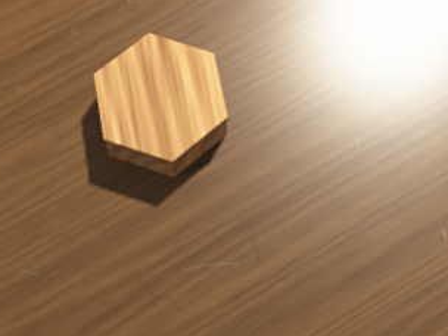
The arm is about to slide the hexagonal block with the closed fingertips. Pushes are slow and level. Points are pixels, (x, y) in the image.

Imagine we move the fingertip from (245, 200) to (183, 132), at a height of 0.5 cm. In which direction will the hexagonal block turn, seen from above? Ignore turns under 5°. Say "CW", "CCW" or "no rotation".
no rotation
